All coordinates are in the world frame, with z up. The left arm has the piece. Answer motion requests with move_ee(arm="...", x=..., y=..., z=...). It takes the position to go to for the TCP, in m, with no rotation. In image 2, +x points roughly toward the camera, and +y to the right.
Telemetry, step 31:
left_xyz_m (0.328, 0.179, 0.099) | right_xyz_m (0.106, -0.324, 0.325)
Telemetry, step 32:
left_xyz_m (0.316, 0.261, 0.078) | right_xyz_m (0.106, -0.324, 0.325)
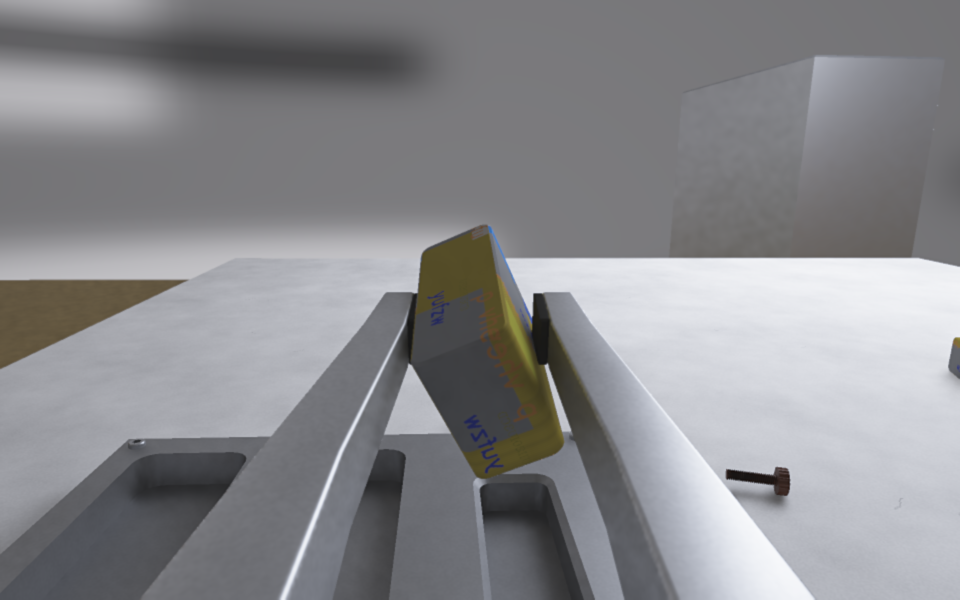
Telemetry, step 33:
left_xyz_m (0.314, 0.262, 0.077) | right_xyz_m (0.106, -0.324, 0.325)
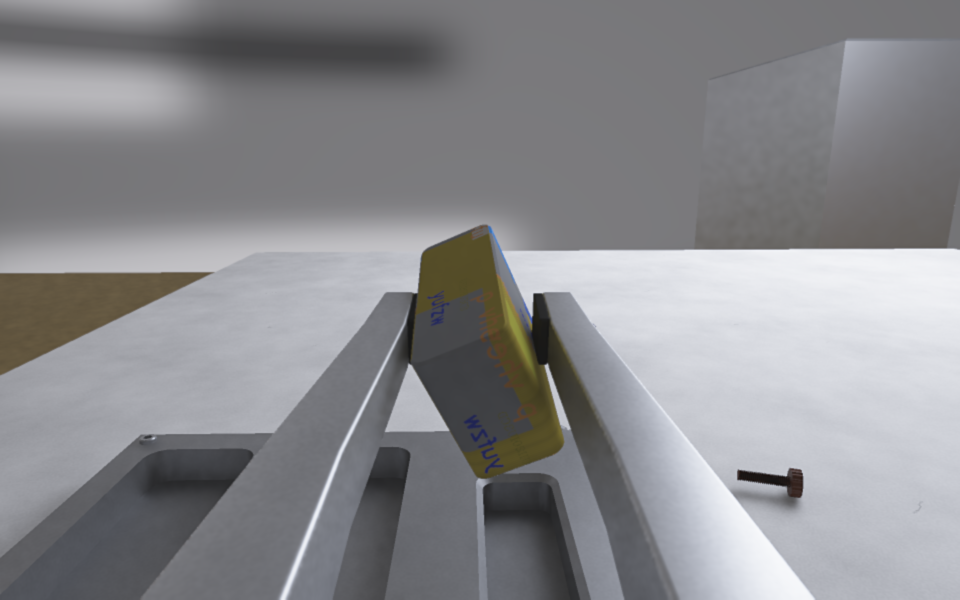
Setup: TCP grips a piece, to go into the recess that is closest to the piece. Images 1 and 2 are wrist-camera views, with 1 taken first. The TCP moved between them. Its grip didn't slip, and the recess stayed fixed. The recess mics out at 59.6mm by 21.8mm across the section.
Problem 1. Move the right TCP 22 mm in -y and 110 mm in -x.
move_ee(arm="right", x=-0.004, y=-0.346, z=0.325)
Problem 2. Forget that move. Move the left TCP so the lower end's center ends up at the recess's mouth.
move_ee(arm="left", x=0.310, y=0.267, z=0.032)
